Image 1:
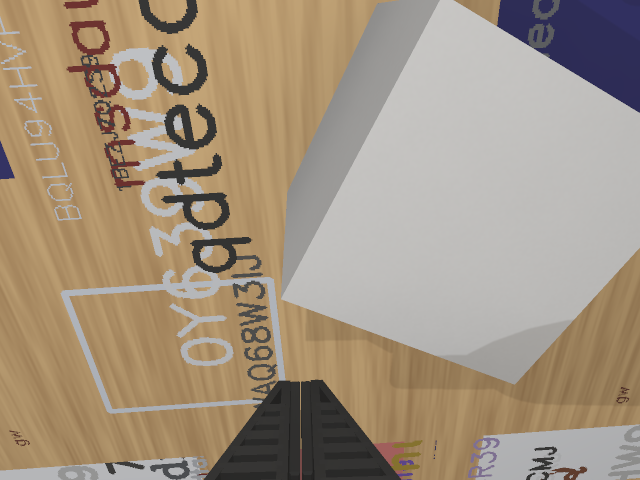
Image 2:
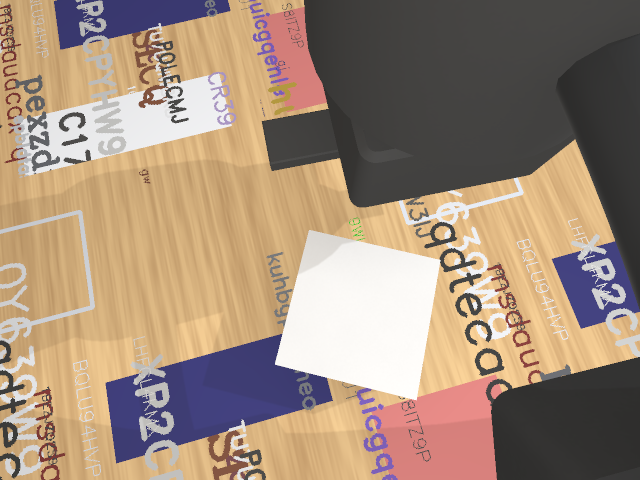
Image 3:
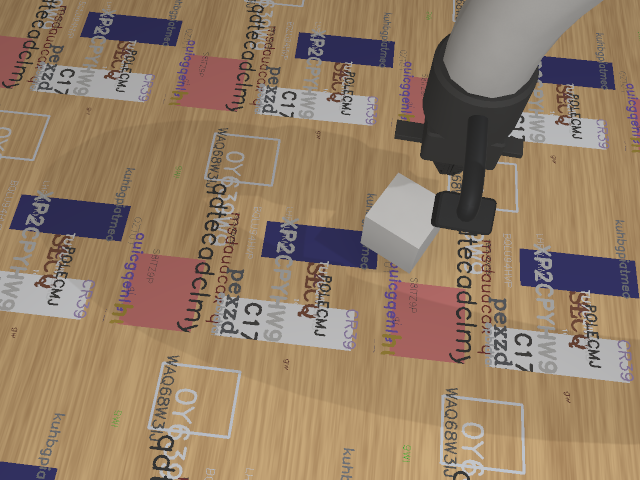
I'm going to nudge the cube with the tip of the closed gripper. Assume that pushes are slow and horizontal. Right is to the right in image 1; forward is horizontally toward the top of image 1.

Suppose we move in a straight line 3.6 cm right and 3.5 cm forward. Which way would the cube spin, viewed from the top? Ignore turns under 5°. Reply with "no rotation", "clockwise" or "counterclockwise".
counterclockwise

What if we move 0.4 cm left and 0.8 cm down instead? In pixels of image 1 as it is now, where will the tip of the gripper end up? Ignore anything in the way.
(285, 368)
